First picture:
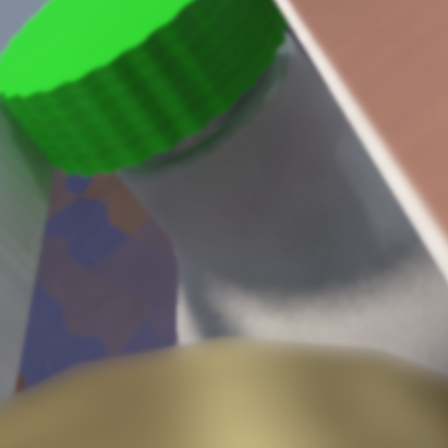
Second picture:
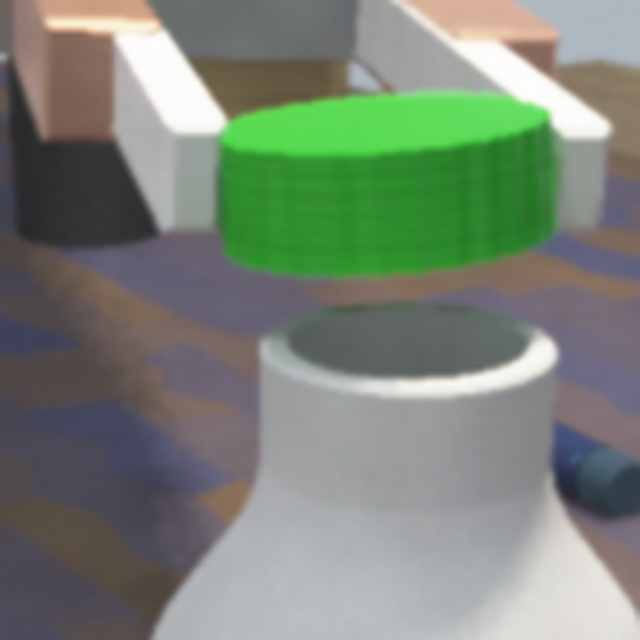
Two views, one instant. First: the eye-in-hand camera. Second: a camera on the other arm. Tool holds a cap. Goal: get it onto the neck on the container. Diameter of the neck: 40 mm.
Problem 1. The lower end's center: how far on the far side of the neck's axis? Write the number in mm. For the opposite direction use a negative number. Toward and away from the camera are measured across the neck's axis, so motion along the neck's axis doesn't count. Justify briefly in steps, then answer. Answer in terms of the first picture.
The first picture: lower end at [164, 77], neck at [197, 98]
The second picture: lower end at [389, 237], neck at [408, 342]
Let g be the gap along the axis, d the offset away from the first picture's camera, and s the offset to the right in the first picture
s ≈ -2.3 mm
In the first picture it looks 6.1 mm out along the axis: 0.93 g + 0.37 d = 6.1
In the second picture it looks 14.5 mm out along the axis: 0.95 g - 0.27 d - 0.12 s = 14.5
Solving: g = 11.5 mm, d = -12.3 mm
Final answer: -12.3
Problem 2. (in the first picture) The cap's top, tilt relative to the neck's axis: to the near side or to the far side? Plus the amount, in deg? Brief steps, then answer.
If it were straight, the cap would be seen about 71° from end-on
It's seen about 67° from end-on
Its top leans 71 - 67 = 4° to the near side, so its lower end points to the far side
Final answer: Near side, 4°
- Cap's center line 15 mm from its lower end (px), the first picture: [114, 5]
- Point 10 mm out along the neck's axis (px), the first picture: [165, 56]
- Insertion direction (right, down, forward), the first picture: [0.59, 0.75, 0.29]
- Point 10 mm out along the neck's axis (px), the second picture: [409, 270]
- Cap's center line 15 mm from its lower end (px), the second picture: [382, 129]
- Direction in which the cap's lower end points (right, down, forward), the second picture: [0.07, 0.94, 0.33]
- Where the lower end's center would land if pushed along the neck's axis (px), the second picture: [387, 316]
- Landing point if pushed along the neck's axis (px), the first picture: [204, 127]
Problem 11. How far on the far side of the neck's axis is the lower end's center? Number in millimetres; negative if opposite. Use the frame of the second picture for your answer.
12.1
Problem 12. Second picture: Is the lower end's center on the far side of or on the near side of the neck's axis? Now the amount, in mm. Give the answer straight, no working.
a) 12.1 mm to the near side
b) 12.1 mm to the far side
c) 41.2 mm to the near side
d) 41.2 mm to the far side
b
